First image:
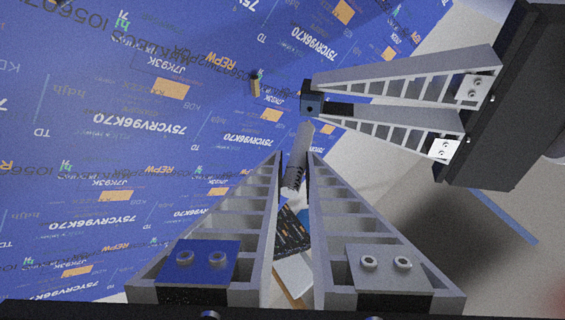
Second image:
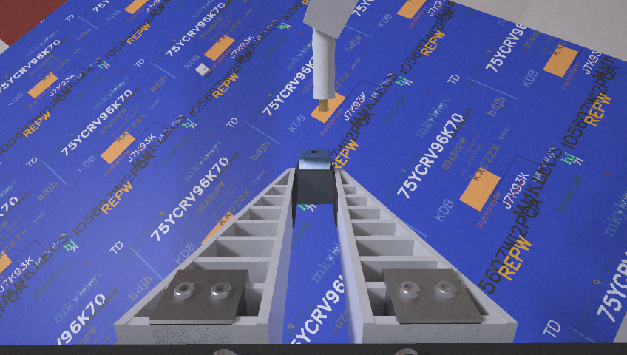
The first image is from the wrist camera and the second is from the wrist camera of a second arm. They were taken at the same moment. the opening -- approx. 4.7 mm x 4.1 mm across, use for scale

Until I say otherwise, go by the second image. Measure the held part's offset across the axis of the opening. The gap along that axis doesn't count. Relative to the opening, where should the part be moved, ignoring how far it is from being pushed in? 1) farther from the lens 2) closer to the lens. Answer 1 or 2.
1

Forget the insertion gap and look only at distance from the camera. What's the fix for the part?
Move it away from the camera.

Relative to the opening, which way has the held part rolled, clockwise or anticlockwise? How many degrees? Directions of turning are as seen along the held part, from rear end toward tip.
Unclear from this view: somewhere between 5 degrees clockwise and 32 degrees anticlockwise. I'd look again from closer, or from another side.

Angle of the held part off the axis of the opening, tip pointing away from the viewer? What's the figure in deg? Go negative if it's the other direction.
-2

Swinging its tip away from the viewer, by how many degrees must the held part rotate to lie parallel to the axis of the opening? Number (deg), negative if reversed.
2
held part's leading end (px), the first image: (308, 122)
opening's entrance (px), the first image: (309, 108)
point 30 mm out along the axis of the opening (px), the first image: (302, 138)
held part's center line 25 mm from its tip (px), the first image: (300, 149)
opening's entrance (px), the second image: (314, 151)
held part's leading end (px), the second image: (324, 111)
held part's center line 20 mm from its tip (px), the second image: (323, 64)
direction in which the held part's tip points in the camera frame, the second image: [0.02, 0.95, 0.32]
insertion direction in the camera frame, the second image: [0.01, 0.94, 0.35]
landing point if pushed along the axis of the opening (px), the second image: (324, 152)
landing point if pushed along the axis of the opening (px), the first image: (312, 103)

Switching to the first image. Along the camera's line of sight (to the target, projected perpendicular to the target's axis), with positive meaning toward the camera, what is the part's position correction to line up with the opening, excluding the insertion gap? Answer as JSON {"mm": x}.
{"mm": -5}

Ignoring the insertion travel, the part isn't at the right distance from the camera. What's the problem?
It's too close to the camera.
